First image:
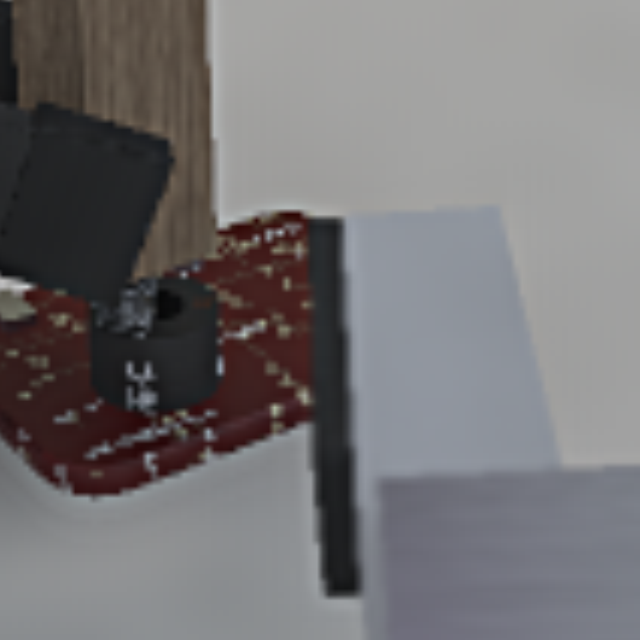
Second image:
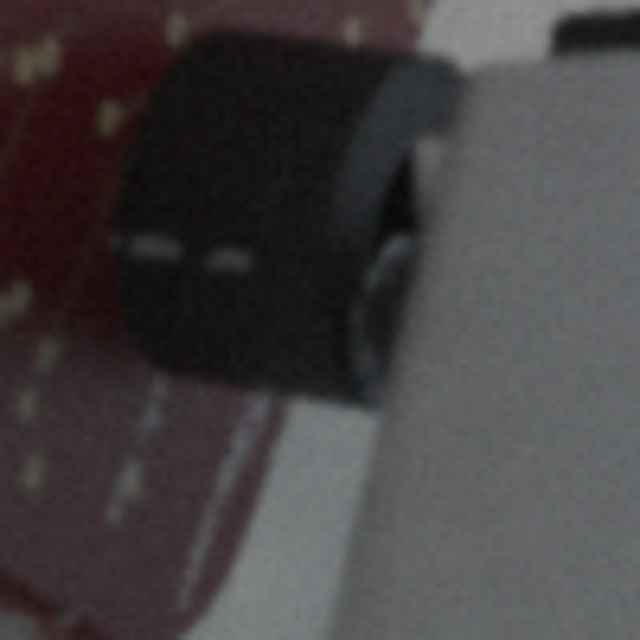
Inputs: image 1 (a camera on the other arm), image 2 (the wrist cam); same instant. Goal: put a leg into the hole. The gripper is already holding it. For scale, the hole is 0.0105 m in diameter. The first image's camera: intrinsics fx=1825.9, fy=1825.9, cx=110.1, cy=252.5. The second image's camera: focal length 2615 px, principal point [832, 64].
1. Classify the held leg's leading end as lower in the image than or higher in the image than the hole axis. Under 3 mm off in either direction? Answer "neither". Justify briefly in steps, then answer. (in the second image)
Tip at [387, 317], hole at [412, 233]
Gap along the axis ≈ 0.2 mm
Pushed straight in, it lands at [385, 316]
Its miss has a component of 86.4 px down in the image
Scale that way ≈ 16.83 px/mm
Offset = 86.4 / 16.83 = 5.1 mm
Answer: Lower

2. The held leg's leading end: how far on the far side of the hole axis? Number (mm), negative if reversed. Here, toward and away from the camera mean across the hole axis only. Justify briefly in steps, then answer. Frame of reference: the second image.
The second image: tip at [387, 317], hole at [412, 233]
The first image: tip at [125, 314], hole at [153, 305]
Let g be the gap along the axis, d the offset away from the second image's camera, and s the offset downward in the second image
s ≈ 5.1 mm
In the second image it looks -0.7 mm out along the axis: 0.9 g + 0.43 d - 0.01 s = -0.7
In the first image it looks -4.6 mm across the axis (right is positive): 0.77 d - 0.64 s = -4.6
Solving: g = 0.1 mm, d = -1.7 mm
Answer: -1.7
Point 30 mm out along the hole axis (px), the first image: [145, 136]
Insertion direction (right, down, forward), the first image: [0.05, 0.88, 0.46]
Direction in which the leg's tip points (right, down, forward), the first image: [0.05, 0.89, 0.46]
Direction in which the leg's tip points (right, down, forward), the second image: [-0.95, -0.12, 0.29]
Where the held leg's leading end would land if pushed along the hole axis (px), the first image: [125, 315]

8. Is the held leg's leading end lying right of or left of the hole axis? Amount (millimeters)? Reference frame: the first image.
Left, 4.7 mm

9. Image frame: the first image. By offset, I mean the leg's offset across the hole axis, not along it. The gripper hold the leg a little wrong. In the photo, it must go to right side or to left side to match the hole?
Right side

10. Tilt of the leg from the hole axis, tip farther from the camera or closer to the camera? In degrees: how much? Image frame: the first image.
0 degrees

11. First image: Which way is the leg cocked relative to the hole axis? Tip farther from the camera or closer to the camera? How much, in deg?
0 degrees
